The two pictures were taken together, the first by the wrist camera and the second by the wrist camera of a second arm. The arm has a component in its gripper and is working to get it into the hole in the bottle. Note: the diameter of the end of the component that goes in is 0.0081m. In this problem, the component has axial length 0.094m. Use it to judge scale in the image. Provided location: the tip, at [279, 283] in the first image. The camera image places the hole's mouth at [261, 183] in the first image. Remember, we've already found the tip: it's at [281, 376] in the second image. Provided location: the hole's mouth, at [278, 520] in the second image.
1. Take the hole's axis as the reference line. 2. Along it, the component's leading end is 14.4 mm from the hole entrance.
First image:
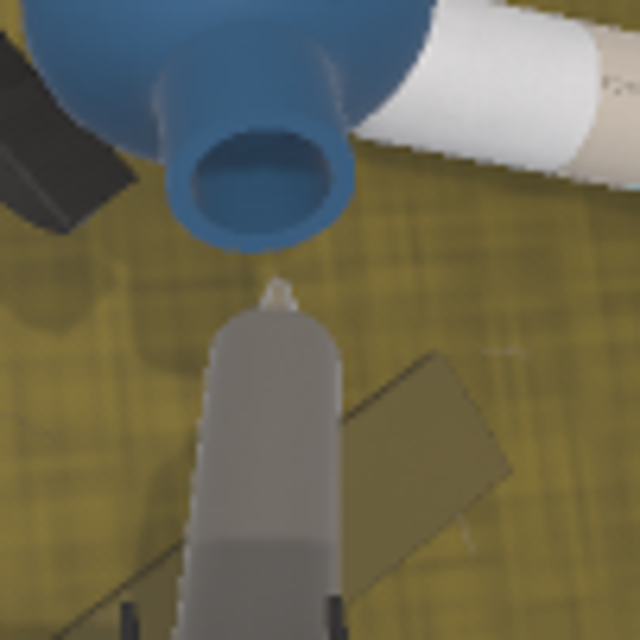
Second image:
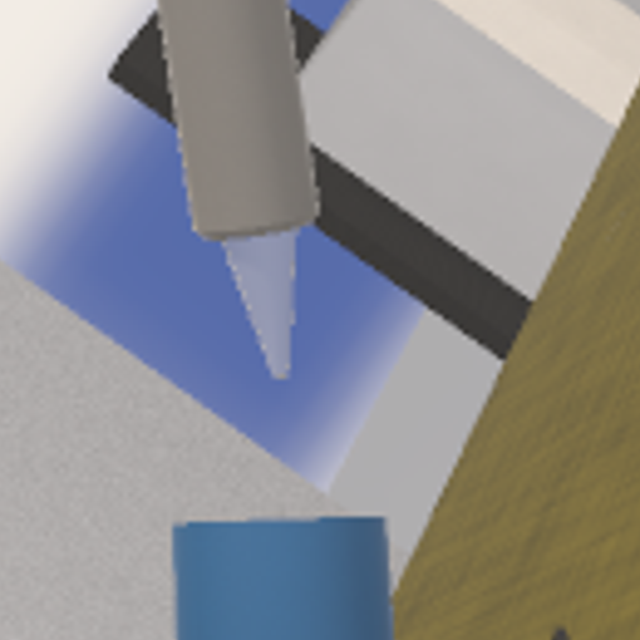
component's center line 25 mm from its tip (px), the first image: [271, 409]
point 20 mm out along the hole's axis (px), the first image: [283, 309]
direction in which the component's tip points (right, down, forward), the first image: [0.14, -0.36, 0.92]
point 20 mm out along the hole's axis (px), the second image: [268, 322]
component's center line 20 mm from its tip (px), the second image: [251, 187]
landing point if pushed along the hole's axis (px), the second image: [288, 519]
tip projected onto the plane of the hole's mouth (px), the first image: [263, 193]
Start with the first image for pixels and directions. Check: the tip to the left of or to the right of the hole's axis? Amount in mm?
0 mm
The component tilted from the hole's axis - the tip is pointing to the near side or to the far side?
far side
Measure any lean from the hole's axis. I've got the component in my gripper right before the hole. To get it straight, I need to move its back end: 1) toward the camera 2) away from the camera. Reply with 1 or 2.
2
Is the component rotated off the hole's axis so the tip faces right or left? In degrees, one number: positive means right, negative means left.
6.6
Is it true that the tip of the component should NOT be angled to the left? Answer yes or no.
no
